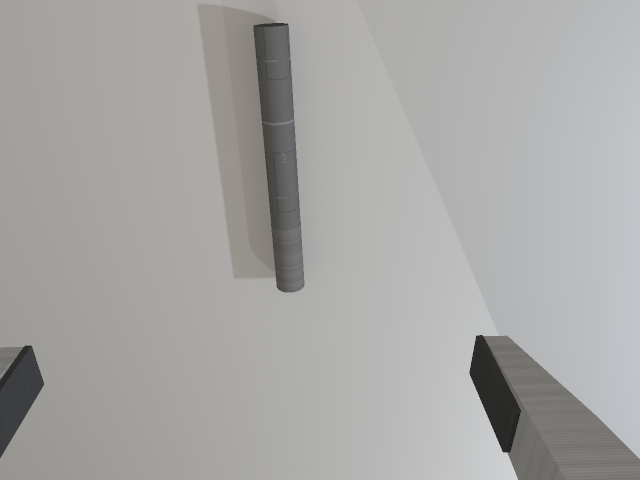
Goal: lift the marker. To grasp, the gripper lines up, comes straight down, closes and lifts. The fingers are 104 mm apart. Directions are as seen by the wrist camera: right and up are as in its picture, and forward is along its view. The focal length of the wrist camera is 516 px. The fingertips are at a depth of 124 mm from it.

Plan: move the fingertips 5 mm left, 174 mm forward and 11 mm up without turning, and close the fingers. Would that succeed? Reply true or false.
true
